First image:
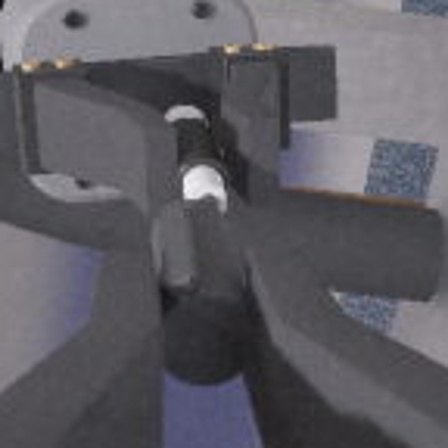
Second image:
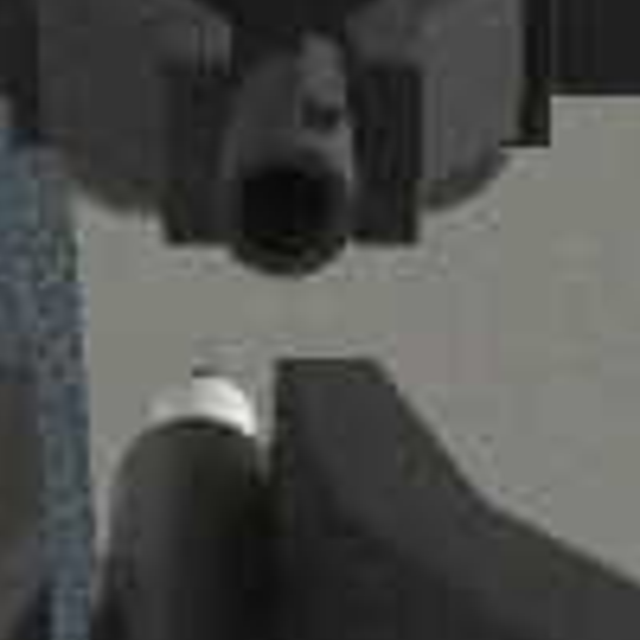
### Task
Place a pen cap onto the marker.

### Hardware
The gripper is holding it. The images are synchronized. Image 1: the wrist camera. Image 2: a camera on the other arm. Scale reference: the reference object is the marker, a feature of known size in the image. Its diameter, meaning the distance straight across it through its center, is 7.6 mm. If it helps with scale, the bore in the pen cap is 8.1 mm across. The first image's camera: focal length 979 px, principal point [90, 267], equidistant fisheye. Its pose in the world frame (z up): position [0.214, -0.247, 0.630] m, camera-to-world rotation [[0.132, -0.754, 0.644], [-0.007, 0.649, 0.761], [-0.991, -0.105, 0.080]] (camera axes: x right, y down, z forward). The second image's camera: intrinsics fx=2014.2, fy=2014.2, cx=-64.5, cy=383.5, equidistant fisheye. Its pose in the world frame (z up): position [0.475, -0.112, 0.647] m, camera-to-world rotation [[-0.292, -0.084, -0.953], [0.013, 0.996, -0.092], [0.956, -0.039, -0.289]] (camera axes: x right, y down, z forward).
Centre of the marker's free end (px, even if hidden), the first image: [212, 216]
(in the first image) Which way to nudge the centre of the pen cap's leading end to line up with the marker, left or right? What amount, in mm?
Right, 4.1 mm
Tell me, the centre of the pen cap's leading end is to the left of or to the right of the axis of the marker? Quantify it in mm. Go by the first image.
Left, 4.1 mm
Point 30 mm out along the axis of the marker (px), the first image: [233, 284]
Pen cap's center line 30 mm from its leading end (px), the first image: [203, 325]
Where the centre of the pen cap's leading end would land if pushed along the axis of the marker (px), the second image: [286, 313]
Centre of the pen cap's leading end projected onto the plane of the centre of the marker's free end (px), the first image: [179, 187]
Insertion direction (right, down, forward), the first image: [0.02, -0.37, 0.93]
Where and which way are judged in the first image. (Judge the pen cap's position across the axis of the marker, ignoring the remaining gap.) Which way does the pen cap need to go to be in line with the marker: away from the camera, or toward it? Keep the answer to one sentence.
It needs to go away from the camera.
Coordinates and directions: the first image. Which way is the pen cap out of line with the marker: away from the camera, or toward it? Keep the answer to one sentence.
It is out of line toward the camera.
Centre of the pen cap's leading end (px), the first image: [190, 235]
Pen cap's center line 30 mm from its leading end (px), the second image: [291, 122]
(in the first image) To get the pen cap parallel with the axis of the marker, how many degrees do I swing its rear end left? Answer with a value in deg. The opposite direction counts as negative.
-2
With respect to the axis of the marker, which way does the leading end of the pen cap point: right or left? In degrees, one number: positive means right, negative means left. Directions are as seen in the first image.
2
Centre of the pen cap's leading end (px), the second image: [284, 211]
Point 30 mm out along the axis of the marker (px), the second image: [217, 248]
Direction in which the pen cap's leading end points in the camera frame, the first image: [0.04, -0.39, 0.92]
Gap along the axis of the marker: 23.8 mm
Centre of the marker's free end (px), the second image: [206, 382]
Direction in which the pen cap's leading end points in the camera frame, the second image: [-0.18, 0.37, -0.91]
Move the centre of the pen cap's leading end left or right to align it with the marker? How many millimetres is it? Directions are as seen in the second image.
Left, 5.5 mm
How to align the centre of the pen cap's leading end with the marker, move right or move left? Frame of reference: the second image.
Left
